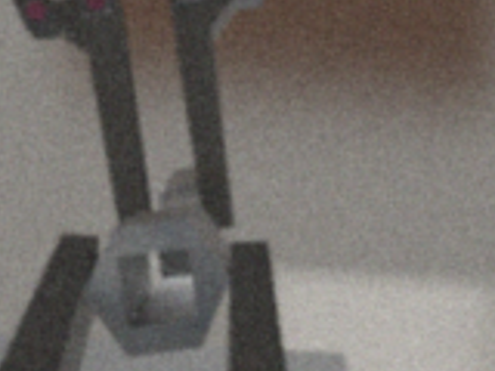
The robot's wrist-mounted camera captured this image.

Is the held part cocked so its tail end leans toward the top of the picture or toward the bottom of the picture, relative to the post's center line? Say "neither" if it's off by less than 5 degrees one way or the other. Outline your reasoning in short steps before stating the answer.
Leading end at (177, 258)
30 mm back along its center line: (166, 274)
If it were straight, that would be at (169, 283)
The difference has a component of 8.2 px toward the top of the picture
At about 4.99 px/mm, that's 8.2 / 4.99 = 1.6 mm
Its tail end leans asin(1.6 / 30) = 3° that way, so its leading end points toward the bottom of the picture
So: neither
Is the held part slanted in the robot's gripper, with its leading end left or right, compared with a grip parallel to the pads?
Right
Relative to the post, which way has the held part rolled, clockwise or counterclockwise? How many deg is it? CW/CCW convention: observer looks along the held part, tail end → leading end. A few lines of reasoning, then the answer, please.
Across its leading end, its midline runs from (122, 265) to (231, 251)
Matched to the post, that would run from (122, 265) to (232, 252)
So it's rolled about 1° counterclockwise
So: 1 degree counterclockwise
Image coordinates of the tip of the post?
(177, 258)
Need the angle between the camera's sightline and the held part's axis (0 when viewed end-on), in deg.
7
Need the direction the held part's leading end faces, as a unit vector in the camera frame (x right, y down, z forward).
[0.01, 0.05, 1.00]
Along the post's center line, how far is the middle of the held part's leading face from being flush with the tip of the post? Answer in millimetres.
Can't tell exactly when looking along the axis: roughly 0 to 19 mm. A look from the side would settle it.
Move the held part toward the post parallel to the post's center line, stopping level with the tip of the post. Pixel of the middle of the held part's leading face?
(177, 258)
